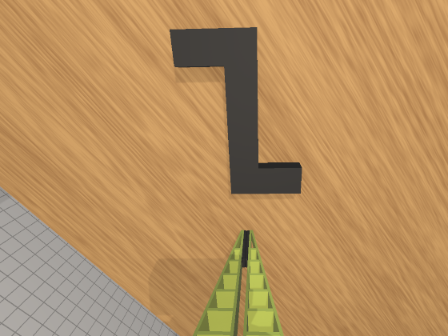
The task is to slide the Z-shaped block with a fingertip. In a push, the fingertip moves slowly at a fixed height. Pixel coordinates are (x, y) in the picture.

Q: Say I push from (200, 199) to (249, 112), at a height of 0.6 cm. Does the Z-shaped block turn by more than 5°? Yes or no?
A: Yes
